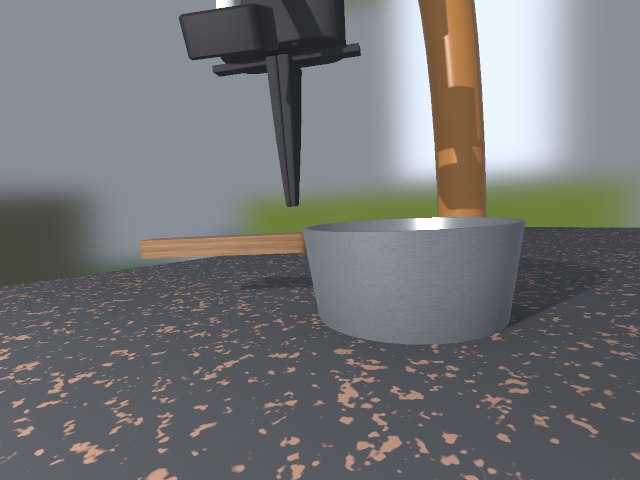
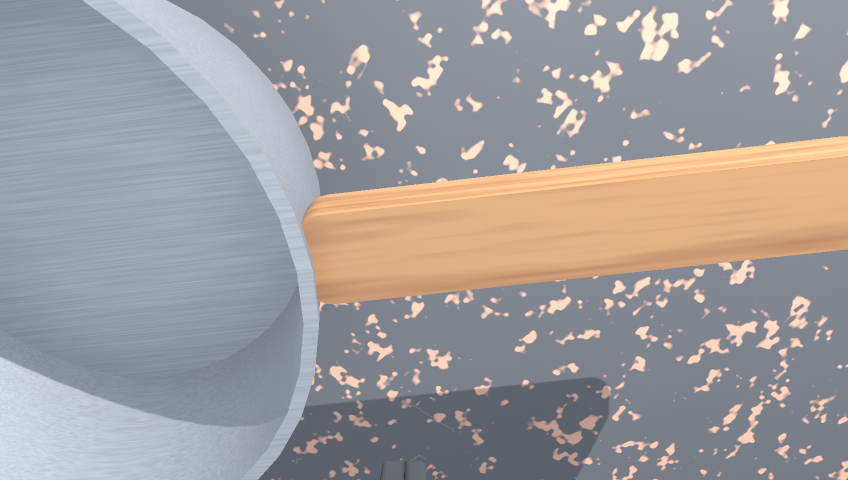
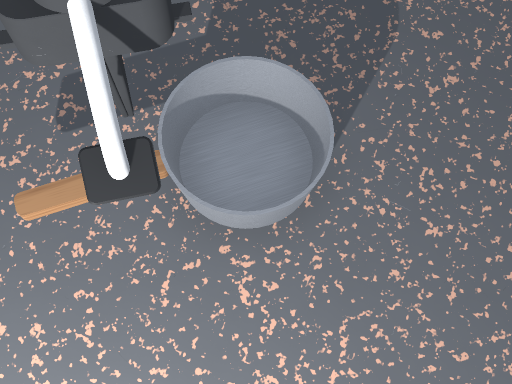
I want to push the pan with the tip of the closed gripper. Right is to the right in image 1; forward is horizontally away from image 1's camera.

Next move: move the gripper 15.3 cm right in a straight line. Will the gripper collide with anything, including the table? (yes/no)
no
